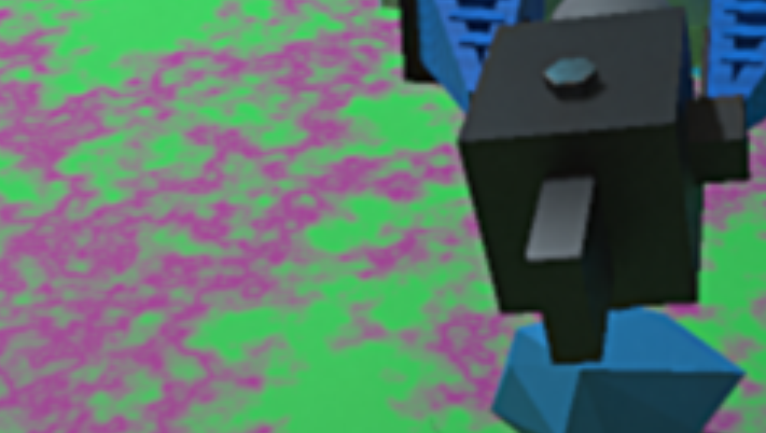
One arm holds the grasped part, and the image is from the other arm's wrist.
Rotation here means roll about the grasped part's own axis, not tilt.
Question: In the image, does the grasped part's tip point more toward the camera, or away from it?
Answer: Toward
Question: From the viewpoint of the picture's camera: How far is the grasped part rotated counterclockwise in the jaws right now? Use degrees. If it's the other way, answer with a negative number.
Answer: 10
